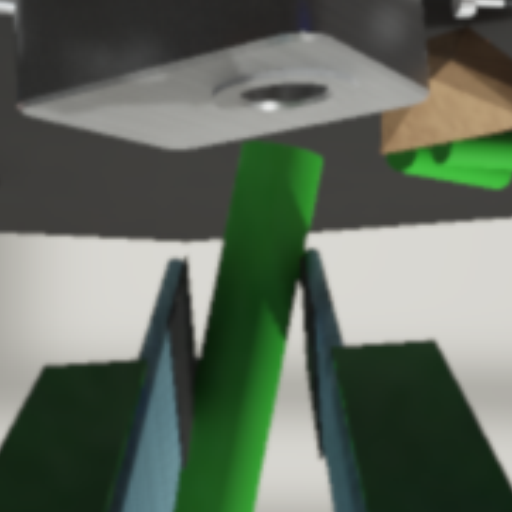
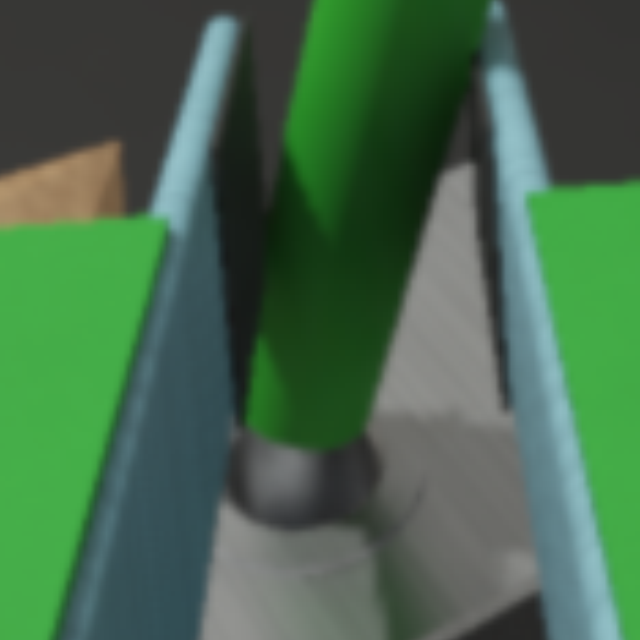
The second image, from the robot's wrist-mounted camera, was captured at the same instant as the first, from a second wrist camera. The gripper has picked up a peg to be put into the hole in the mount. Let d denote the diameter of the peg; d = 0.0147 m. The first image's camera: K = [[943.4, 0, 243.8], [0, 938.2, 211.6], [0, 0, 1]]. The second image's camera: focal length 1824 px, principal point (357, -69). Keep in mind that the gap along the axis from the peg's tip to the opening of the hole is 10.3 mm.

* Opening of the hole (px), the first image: (284, 96)
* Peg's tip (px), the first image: (282, 152)
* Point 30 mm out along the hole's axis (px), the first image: (297, 260)
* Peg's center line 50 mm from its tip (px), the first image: (227, 429)
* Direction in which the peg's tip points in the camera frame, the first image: [0.20, -0.97, 0.12]
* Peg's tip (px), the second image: (302, 392)
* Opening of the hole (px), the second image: (299, 459)
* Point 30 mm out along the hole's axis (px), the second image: (271, 249)
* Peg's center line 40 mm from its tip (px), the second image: (381, 86)
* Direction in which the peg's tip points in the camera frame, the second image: [-0.19, 0.81, 0.55]
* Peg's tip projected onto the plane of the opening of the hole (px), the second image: (311, 459)
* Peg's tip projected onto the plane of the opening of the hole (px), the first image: (278, 96)
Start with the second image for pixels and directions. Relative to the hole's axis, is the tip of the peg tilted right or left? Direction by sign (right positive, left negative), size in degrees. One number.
-15
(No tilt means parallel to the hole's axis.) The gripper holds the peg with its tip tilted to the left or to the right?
The tip is tilted to the left.
